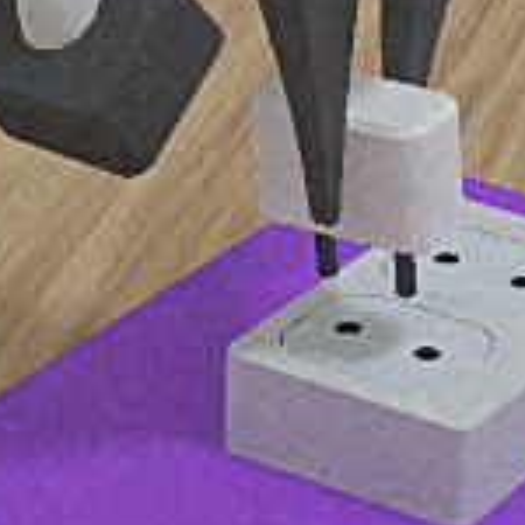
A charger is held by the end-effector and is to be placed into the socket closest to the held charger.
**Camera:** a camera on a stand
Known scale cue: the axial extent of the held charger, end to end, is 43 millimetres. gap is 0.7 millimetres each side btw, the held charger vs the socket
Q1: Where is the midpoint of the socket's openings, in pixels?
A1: [387, 340]
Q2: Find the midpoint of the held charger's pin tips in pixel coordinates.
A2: [367, 284]
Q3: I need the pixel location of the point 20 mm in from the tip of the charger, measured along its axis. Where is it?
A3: [361, 197]
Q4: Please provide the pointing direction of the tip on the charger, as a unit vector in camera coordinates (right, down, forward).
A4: [0.01, 0.93, 0.38]
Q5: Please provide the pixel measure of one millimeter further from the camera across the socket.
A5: 2.4
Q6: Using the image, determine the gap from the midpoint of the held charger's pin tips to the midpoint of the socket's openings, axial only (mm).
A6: 10.9
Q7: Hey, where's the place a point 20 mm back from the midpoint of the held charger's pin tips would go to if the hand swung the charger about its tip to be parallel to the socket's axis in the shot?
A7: [370, 195]
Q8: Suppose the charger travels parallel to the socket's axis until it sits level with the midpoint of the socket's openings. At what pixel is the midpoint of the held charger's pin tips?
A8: [365, 332]
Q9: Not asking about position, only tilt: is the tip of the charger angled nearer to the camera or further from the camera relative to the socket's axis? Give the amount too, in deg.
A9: 3° further
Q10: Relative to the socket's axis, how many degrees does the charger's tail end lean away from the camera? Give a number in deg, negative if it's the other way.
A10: -3
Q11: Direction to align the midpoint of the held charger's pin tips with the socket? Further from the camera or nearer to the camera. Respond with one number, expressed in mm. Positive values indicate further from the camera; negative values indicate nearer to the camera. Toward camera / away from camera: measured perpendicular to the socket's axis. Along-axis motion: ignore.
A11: -3.5
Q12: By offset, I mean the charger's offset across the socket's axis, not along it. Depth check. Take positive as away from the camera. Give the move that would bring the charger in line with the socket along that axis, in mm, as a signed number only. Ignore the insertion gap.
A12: -3.5
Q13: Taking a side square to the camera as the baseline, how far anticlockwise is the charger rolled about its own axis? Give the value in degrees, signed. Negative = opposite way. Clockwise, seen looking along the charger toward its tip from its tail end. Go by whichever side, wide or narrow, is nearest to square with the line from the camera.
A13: -36
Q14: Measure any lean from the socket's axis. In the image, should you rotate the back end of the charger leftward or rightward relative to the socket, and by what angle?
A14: Rightward, 6°
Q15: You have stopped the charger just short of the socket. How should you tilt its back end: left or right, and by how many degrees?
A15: Right, 6°
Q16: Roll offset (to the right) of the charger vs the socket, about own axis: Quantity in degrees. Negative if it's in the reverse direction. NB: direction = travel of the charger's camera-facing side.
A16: 0
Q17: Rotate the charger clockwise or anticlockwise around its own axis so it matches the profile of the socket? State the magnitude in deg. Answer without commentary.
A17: 0°
